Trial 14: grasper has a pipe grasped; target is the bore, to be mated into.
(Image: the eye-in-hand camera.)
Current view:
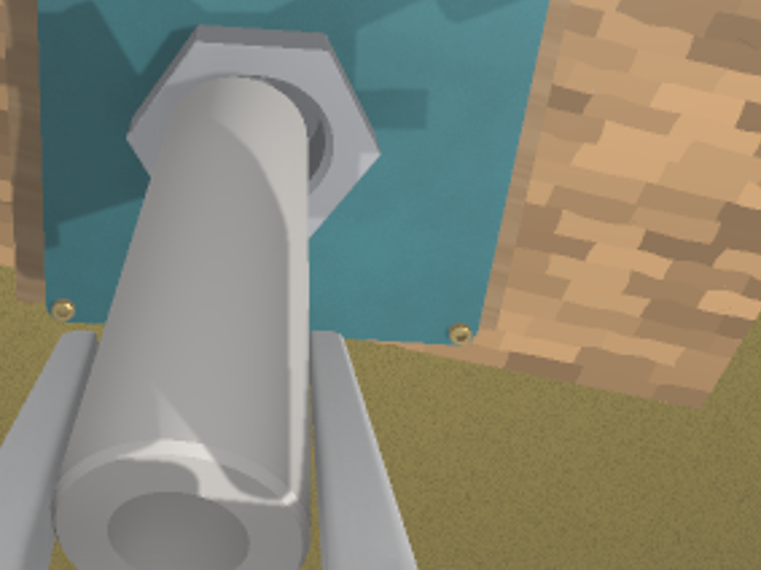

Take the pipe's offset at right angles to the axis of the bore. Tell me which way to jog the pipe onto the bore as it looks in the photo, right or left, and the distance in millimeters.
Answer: Right, 4.4 millimeters

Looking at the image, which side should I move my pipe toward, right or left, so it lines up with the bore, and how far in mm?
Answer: Right, 4.4 mm

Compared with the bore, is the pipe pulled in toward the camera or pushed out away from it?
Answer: Pulled in

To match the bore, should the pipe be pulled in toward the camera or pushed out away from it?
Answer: Pushed out

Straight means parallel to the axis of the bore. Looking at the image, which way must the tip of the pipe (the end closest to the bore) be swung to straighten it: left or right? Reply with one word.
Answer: left

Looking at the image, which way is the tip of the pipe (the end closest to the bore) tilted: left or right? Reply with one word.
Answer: right

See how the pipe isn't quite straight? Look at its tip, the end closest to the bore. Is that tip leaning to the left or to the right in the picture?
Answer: Right

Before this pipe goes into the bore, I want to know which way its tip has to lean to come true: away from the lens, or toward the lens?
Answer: Away from the lens

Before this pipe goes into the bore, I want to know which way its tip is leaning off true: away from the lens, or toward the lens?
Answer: Toward the lens

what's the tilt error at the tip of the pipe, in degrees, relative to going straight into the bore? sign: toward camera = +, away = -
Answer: +3°
